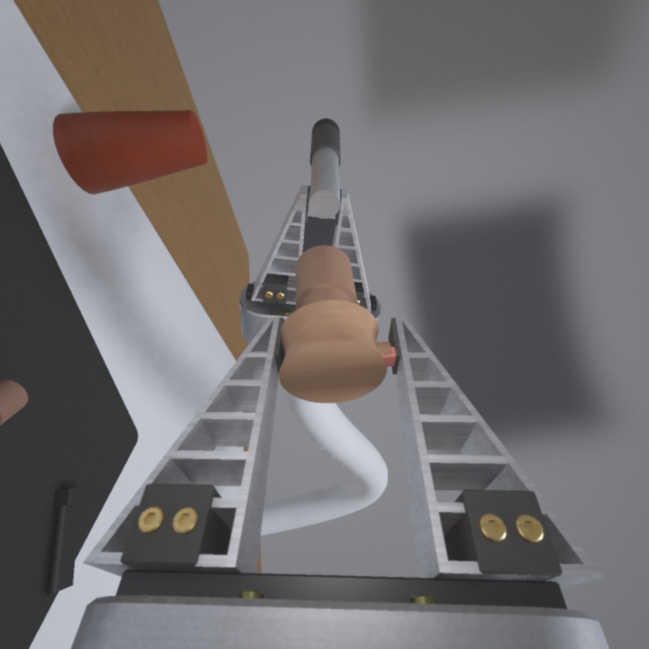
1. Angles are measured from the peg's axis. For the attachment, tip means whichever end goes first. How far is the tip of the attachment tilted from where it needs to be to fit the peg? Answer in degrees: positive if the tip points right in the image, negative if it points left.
-4°

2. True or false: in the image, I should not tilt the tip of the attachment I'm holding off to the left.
True

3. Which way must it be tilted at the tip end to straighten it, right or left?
right

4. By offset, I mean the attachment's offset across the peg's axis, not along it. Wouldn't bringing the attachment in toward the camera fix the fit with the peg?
No
